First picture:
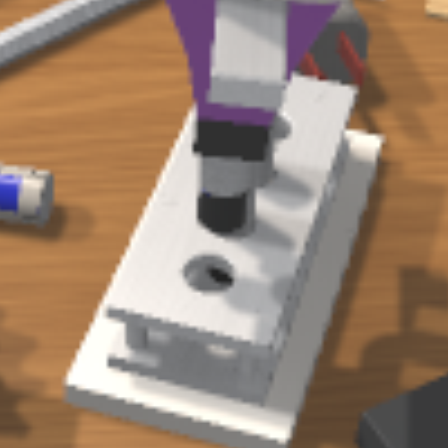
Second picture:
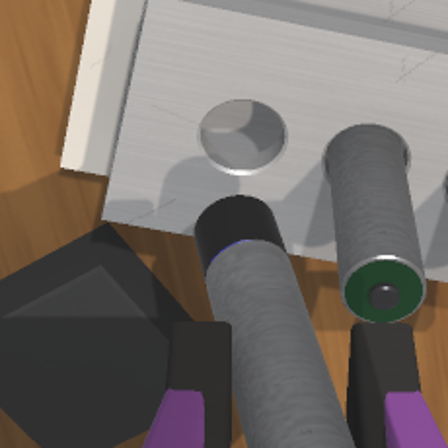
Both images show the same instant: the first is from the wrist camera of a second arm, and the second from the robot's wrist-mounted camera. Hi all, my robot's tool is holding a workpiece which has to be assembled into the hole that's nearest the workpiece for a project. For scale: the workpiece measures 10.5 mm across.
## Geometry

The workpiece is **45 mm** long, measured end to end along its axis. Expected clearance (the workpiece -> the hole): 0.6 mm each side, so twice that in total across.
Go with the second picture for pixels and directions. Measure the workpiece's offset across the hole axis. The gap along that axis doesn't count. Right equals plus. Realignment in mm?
1 mm
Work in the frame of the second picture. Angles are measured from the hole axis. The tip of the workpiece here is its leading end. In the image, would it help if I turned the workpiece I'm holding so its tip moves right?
Yes
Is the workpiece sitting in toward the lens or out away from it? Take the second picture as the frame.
out
